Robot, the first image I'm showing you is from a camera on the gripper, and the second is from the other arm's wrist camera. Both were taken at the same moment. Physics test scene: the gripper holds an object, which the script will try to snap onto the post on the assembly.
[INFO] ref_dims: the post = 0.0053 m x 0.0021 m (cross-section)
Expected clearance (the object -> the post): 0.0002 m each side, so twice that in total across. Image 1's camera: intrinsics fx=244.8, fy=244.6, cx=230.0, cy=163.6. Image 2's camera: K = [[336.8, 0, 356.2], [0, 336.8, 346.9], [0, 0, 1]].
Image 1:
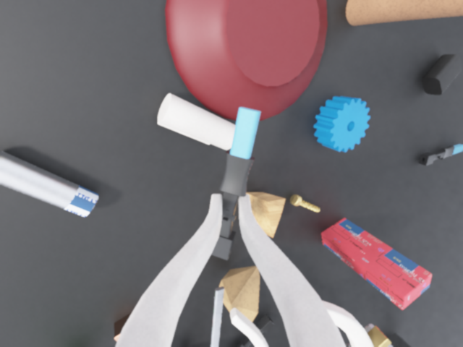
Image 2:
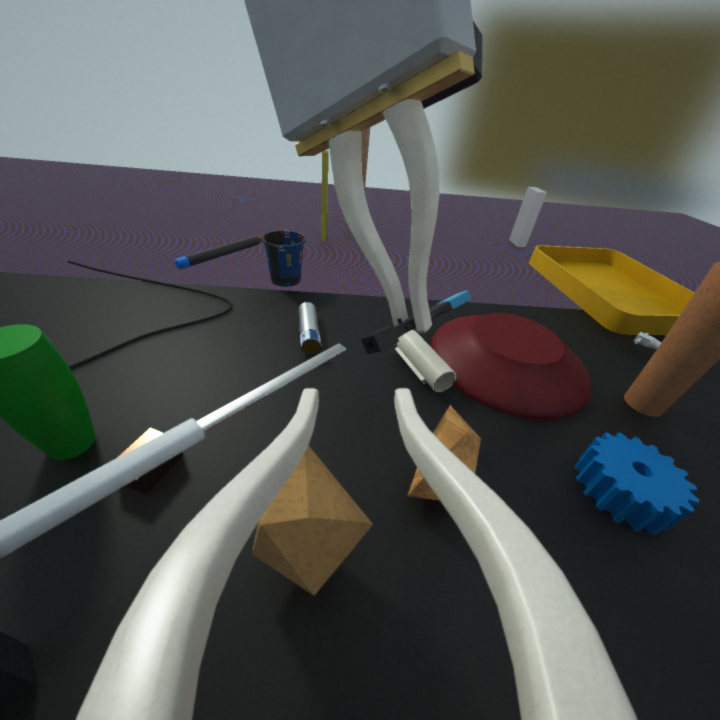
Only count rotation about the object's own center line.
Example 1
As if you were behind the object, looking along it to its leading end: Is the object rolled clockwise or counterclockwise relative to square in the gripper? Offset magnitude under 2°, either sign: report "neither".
Clockwise

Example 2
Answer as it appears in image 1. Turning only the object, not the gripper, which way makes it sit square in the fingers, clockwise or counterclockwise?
Counterclockwise

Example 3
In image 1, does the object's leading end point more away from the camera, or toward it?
Away
